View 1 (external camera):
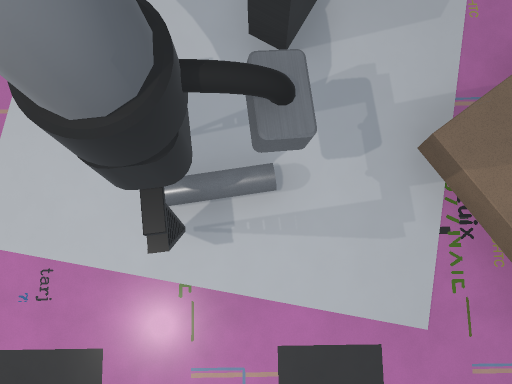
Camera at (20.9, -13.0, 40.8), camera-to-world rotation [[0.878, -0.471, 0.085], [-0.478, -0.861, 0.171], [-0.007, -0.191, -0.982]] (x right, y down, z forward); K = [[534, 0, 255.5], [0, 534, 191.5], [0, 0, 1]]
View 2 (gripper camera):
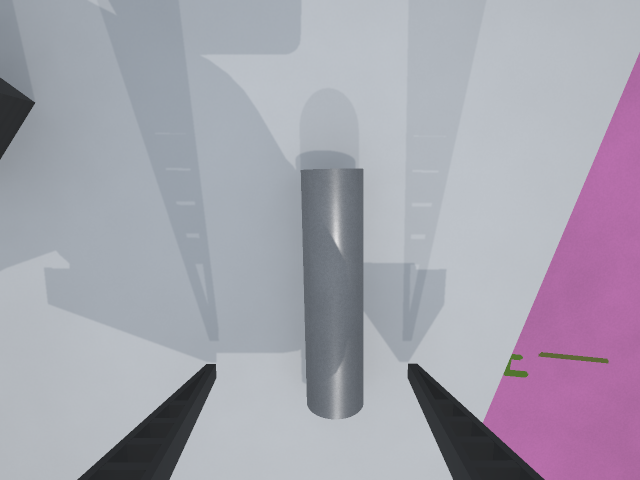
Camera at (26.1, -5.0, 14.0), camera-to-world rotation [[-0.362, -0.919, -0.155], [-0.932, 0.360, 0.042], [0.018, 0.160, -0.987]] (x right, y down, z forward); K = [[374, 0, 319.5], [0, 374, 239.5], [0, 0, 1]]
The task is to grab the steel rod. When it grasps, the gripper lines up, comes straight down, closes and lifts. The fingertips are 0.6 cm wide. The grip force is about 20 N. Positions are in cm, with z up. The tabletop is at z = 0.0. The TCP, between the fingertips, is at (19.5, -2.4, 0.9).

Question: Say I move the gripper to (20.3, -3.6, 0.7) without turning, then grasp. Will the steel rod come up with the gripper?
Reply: Yes

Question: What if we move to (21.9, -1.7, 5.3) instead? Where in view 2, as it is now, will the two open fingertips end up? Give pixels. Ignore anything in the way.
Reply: (103, 386) and (393, 385)

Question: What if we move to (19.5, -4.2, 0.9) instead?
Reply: (262, 353) and (454, 353)

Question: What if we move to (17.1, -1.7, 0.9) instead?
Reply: (225, 428) and (411, 428)
